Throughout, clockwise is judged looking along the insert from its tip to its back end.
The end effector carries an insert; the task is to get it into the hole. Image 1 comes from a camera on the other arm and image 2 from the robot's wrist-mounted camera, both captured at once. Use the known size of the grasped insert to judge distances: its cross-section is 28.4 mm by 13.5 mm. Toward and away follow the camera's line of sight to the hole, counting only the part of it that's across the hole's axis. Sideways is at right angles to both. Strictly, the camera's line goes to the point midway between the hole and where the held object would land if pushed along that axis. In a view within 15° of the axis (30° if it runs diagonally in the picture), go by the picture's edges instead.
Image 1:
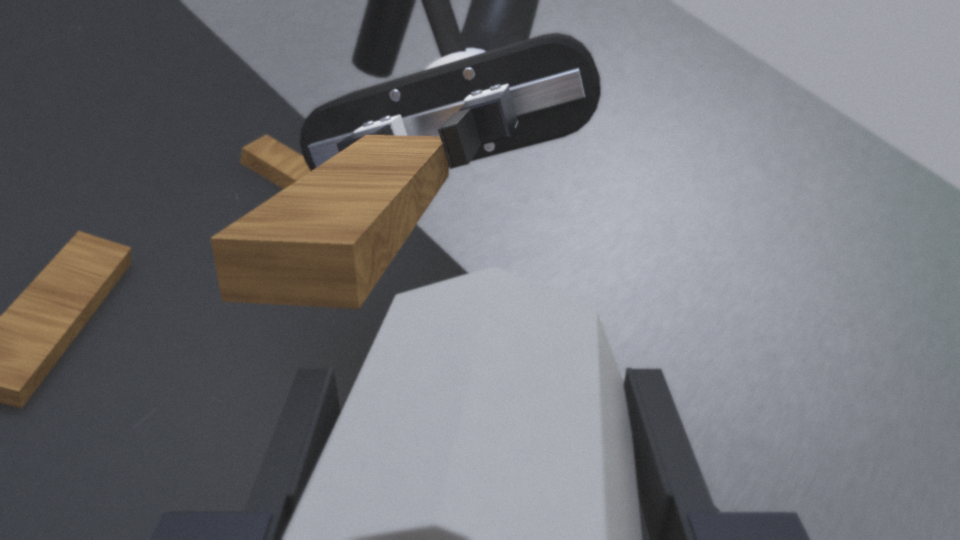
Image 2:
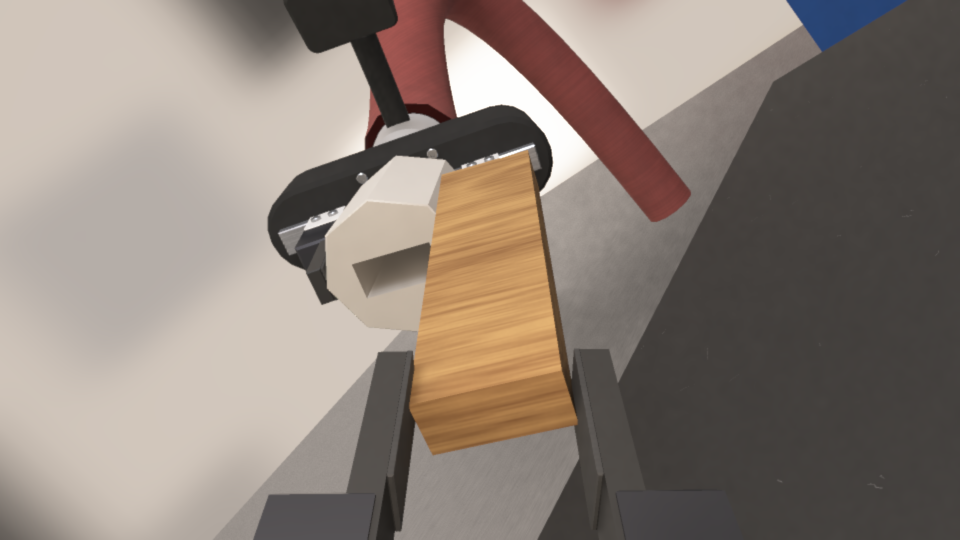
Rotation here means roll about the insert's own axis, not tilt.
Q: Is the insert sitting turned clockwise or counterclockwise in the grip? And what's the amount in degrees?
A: clockwise, 16°
